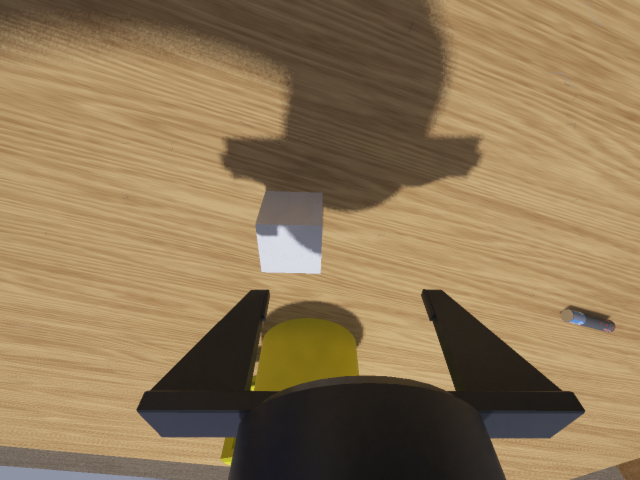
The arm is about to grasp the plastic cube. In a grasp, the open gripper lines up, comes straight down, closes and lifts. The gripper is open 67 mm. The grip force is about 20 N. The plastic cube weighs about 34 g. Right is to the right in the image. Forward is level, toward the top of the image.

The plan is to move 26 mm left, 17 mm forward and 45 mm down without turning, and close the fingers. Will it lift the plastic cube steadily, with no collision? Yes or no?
No

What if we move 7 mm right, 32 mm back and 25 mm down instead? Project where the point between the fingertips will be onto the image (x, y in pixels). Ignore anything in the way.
[352, 295]

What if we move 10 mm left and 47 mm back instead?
[321, 350]
